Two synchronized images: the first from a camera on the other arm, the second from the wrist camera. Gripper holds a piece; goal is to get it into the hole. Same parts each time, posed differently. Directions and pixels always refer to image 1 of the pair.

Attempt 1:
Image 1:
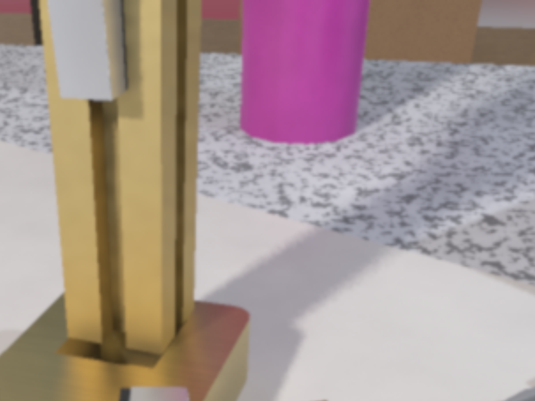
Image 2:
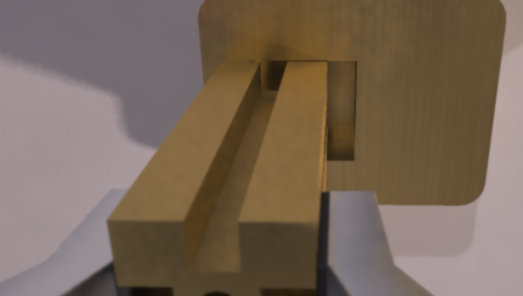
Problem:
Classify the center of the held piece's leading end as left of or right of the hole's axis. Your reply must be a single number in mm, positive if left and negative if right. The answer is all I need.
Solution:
-3.3
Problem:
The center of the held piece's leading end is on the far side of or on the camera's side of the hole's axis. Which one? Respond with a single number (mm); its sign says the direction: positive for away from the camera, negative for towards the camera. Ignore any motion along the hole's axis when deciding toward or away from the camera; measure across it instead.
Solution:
7.6
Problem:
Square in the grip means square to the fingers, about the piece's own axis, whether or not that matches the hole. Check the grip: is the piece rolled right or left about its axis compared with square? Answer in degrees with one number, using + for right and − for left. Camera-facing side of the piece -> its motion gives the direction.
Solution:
0.0
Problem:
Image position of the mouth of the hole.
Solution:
(122, 336)
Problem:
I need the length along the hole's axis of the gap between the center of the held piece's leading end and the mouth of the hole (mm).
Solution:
0.5

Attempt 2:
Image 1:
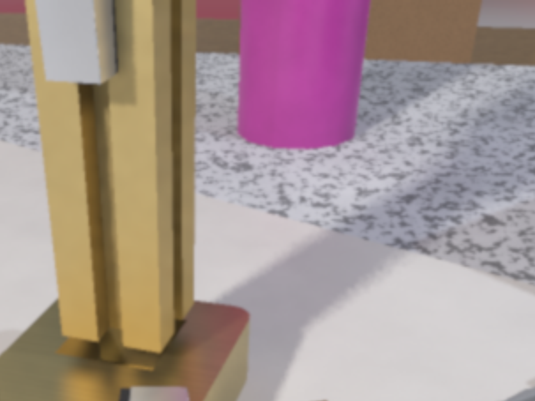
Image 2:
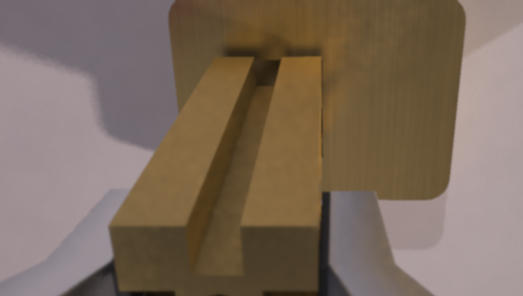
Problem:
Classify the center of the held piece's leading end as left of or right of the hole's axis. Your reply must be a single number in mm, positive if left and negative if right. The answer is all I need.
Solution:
-2.5
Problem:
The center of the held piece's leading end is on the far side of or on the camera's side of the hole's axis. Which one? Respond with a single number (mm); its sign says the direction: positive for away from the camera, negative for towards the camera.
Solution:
-1.1
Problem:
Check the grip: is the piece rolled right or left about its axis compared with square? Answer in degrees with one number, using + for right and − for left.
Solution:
0.0
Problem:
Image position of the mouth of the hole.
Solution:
(122, 336)
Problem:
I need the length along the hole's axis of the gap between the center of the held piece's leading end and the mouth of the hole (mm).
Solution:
6.5

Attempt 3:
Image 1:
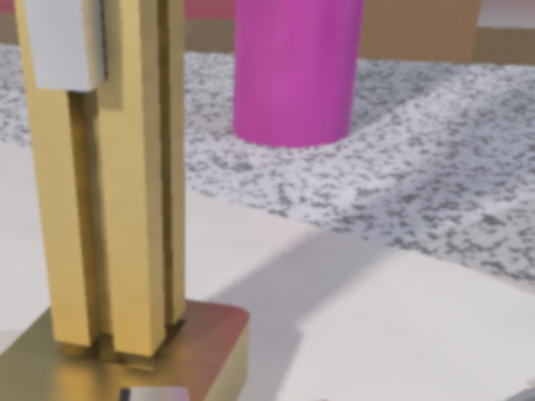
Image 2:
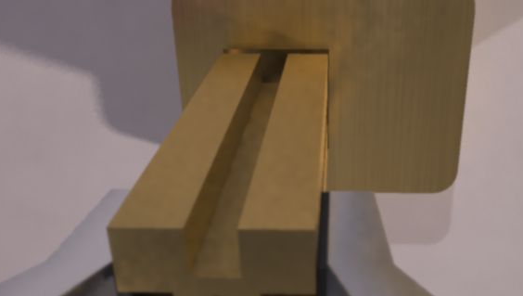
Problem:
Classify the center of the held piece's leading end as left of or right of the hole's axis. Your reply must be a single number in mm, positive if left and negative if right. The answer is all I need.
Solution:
0.0
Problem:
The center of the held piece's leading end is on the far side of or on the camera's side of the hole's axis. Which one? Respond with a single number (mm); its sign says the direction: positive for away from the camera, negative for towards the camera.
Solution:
0.0
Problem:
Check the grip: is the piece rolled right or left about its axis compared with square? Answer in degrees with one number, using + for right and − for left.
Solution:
0.0
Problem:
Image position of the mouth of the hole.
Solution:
(122, 336)
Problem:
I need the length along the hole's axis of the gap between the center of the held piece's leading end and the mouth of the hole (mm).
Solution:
4.3

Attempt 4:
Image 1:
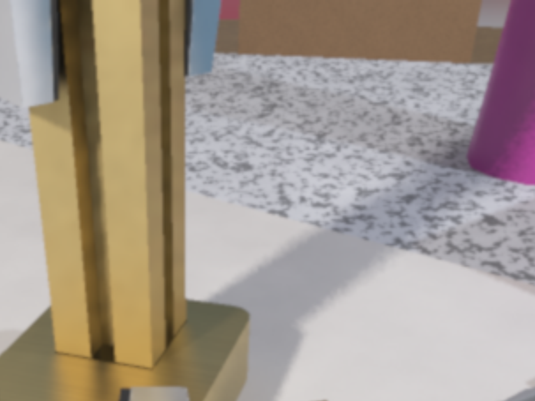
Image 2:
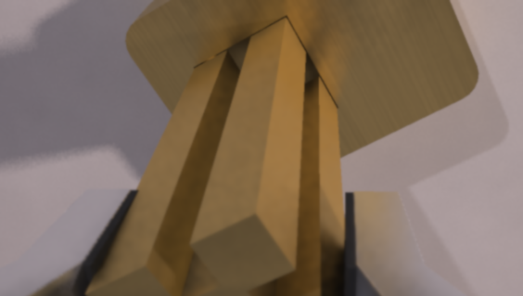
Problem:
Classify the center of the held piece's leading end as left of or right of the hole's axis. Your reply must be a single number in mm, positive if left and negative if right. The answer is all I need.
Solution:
0.0
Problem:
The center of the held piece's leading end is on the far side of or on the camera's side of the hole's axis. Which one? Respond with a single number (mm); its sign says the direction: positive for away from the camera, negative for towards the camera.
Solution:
0.1
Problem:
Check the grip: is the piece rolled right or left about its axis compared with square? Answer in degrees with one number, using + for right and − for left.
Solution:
28.1
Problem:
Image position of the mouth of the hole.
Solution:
(122, 336)
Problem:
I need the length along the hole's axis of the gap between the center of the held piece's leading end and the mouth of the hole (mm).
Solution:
0.2

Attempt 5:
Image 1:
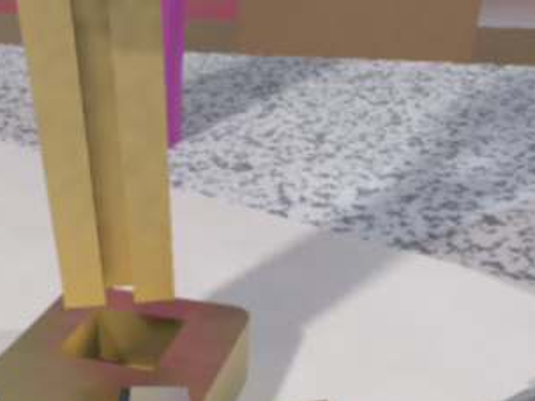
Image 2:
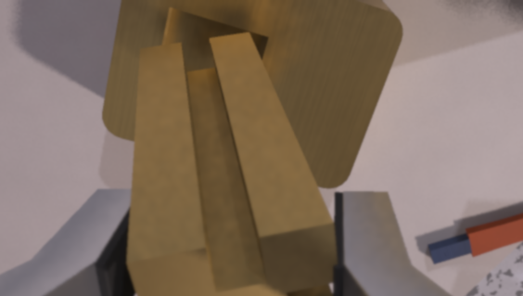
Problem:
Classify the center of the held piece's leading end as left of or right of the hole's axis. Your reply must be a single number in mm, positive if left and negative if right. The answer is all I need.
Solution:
0.1
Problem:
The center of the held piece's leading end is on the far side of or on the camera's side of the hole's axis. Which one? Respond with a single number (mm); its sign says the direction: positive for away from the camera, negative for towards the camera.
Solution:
0.1
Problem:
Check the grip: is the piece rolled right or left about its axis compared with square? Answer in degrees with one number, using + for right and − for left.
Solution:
4.8
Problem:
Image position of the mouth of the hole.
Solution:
(122, 336)
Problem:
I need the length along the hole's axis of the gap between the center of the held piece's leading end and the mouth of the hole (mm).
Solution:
20.2
